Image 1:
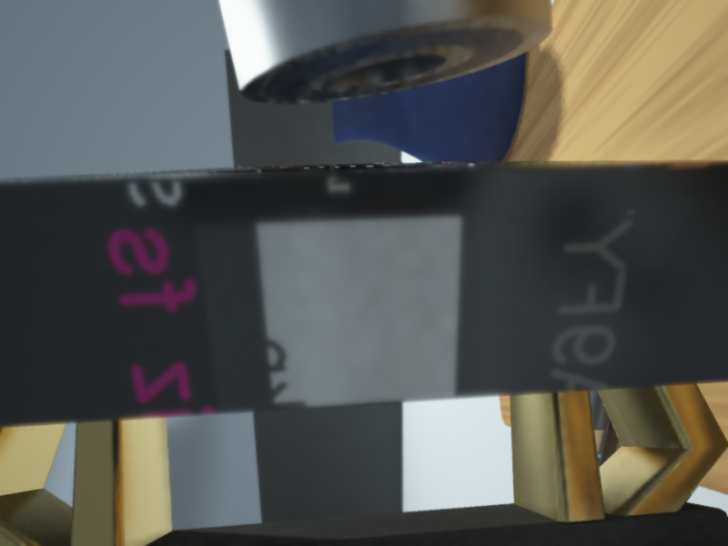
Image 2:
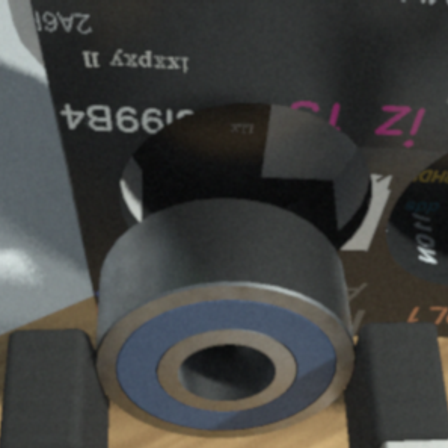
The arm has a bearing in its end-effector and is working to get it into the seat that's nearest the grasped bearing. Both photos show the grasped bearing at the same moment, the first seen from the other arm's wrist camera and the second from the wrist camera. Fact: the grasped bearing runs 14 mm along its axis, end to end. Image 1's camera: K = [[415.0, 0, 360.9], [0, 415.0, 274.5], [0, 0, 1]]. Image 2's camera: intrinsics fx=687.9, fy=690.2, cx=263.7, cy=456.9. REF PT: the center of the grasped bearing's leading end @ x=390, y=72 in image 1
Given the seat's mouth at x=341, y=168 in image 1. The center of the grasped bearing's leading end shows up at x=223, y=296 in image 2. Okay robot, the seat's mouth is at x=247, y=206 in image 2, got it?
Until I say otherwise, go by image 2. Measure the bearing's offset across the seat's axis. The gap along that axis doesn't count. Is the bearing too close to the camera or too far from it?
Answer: Too far
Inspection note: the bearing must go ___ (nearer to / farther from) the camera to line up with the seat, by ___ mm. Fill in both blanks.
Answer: Nearer to, 5.8 mm
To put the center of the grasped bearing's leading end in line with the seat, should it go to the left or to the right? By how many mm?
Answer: 3.8 mm right
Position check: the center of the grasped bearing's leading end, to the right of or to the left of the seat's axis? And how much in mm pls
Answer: 3.8 mm left
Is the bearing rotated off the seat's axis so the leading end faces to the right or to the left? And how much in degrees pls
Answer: 1° left
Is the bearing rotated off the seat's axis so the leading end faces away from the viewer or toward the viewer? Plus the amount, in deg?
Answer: 8° away
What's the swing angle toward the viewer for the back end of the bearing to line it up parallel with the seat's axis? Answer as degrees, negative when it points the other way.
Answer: -8
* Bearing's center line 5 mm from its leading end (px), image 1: x=383, y=25
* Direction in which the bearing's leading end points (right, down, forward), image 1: [0.17, 0.95, 0.27]
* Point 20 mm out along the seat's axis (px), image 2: x=252, y=329
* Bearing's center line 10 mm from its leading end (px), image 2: x=226, y=352
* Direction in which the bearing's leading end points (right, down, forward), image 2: [-0.06, -0.88, 0.48]
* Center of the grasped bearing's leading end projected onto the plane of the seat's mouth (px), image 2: x=221, y=234
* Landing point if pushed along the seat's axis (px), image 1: x=390, y=167
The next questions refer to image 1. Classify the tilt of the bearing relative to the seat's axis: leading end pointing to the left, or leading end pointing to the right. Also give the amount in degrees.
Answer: 8° right
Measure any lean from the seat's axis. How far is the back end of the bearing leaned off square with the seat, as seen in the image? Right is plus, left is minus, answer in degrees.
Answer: -8°
